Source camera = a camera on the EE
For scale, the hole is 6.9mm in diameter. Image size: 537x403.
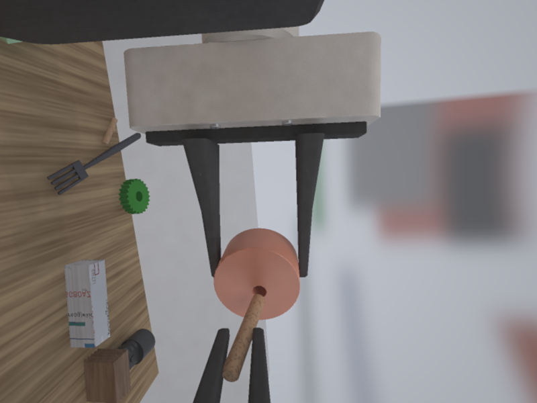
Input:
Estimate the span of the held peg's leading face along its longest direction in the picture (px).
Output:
11 px
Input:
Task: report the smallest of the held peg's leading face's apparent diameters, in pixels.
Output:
8 px
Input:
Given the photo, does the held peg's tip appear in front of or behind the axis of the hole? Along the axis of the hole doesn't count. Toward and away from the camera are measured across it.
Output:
Behind
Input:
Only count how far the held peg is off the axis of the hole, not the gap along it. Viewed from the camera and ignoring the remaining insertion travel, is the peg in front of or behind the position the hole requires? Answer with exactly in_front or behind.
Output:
behind
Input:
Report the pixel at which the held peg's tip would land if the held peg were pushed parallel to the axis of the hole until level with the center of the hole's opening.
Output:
(259,295)
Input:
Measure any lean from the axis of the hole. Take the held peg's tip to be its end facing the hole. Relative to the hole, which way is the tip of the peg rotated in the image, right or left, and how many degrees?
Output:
Right, 9.5 degrees
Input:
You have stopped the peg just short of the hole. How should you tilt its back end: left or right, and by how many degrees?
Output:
Right, 9.5°
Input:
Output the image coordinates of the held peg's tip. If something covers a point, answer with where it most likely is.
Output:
(259,298)
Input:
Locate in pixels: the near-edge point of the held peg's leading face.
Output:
(259,294)
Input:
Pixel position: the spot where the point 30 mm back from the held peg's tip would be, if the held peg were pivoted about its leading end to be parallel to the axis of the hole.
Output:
(251,354)
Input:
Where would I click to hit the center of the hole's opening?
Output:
(259,291)
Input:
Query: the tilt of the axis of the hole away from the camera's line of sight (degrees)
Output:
39.9 deg
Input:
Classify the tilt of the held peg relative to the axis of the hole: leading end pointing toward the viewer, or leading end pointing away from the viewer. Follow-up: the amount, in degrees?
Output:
Toward, 1.8 deg
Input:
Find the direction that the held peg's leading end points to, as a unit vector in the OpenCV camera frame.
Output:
[0.23, -0.33, 0.92]
